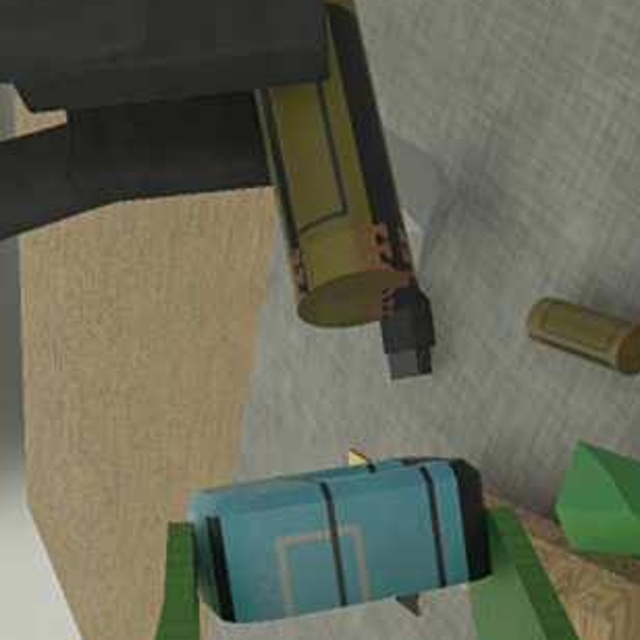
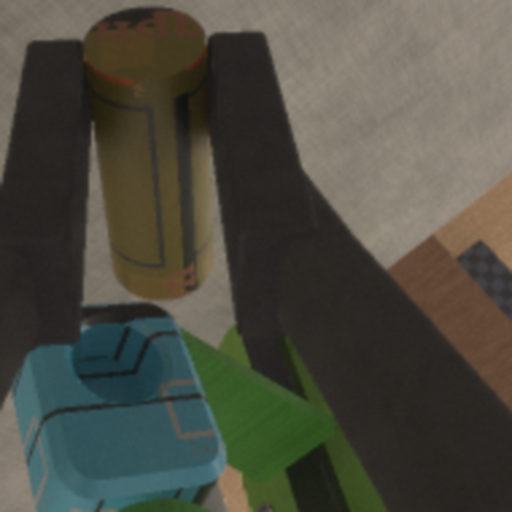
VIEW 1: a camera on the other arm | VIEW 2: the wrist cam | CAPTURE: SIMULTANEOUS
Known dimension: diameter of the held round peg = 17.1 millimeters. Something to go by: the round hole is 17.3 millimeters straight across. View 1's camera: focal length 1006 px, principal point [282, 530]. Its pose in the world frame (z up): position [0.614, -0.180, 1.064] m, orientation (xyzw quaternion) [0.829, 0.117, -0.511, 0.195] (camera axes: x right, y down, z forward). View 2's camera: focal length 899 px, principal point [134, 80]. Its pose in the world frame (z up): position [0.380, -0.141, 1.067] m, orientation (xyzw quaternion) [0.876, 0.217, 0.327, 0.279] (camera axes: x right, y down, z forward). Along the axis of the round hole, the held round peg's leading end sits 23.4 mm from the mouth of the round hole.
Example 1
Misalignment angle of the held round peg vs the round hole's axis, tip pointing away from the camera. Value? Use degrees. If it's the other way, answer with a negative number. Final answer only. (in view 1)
-19.6
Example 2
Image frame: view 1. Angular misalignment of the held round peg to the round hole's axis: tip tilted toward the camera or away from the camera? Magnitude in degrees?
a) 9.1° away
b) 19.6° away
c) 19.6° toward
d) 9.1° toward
c
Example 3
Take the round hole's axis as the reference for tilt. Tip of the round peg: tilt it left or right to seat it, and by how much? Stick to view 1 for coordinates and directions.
Left by 3.6°
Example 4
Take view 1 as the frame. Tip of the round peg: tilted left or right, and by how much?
Right by 3.6°
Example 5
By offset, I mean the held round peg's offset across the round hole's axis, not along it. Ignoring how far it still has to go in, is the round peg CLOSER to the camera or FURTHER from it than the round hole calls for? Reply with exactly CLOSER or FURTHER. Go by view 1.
CLOSER
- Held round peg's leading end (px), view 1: [357, 300]
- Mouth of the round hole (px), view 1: [360, 469]
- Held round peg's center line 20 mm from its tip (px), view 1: [331, 173]
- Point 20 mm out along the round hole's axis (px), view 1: [341, 328]
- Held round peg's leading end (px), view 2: [162, 259]
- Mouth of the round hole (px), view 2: [119, 357]
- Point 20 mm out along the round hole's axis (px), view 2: [150, 284]
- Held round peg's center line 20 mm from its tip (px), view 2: [155, 175]
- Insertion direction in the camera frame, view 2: [-0.27, 0.79, 0.56]
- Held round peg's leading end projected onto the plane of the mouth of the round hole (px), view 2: [126, 345]
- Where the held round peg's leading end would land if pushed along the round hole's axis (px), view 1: [380, 467]
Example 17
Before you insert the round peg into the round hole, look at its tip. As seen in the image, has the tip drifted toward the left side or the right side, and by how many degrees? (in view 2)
The right side, 17.6 degrees
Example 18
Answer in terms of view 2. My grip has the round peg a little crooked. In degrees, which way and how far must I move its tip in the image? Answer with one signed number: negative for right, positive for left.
17.6°
